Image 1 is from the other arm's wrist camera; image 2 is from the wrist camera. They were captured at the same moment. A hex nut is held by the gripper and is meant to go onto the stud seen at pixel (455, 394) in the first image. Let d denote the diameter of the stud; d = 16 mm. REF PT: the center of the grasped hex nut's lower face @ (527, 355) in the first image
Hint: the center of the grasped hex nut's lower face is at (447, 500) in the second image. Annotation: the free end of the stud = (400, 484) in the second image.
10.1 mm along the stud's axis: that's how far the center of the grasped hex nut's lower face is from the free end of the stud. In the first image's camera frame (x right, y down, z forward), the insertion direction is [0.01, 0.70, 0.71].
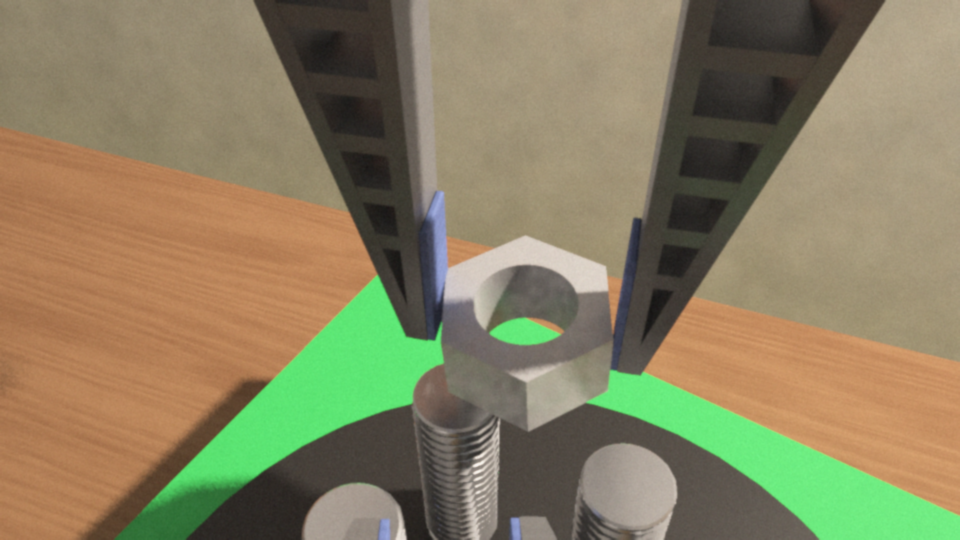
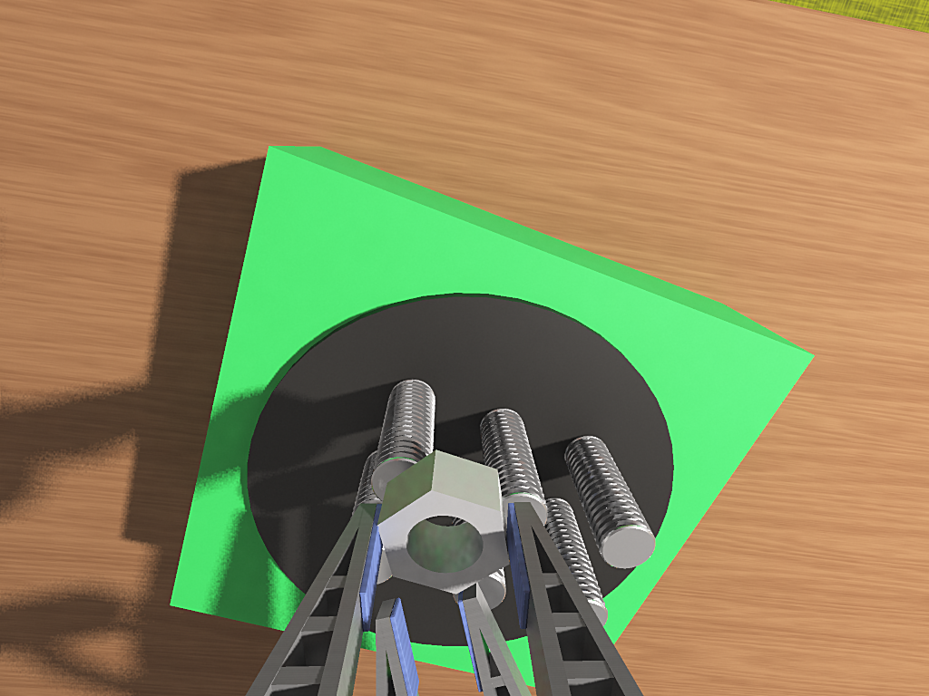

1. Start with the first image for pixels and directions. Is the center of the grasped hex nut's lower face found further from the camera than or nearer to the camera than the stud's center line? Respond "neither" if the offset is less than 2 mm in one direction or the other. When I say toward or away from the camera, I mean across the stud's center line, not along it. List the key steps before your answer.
The first image: leading end at (527, 355), stud at (455, 394)
The second image: leading end at (447, 500), stud at (400, 484)
Let g be the gap along the axis, d the offset away from the first image's camera, and s the offset to the right in the first image
s ≈ 12.3 mm
In the first image it looks 5.7 mm out along the axis: 0.58 g + 0.81 d - 0.06 s = 5.7
In the second image it looks 2.4 mm out along the axis: 0.62 g - 0.74 d - 0.27 s = 2.4
Solving: g = 10.1 mm, d = 0.7 mm
So: neither
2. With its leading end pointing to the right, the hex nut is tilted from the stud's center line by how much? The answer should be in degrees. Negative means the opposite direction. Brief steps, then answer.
Leading end at (527, 355)
10 mm back along its center line: (526, 317)
If it were straight, that would be at (529, 316)
The difference has a component of 3.3 px to the left
At about 6.33 px/mm, that's 3.3 / 6.33 = 0.5 mm
Its back end leans asin(0.5 / 10) = 3° that way, so its leading end points to the right
So: 3
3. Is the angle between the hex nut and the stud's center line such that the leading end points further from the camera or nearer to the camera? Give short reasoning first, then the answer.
If it were straight, the hex nut would be seen about 38° from end-on
It's seen about 37° from end-on
Its back end leans 38 - 37 = 1° nearer to the camera, so its leading end points further from the camera
So: Further
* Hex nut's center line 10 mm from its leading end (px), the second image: (445, 532)
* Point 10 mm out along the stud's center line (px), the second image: (397, 510)
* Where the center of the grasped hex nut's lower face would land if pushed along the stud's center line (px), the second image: (447, 473)
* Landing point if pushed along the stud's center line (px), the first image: (525, 391)
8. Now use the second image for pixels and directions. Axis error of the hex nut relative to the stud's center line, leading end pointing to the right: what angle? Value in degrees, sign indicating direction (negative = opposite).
2
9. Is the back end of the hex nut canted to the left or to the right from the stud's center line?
Left
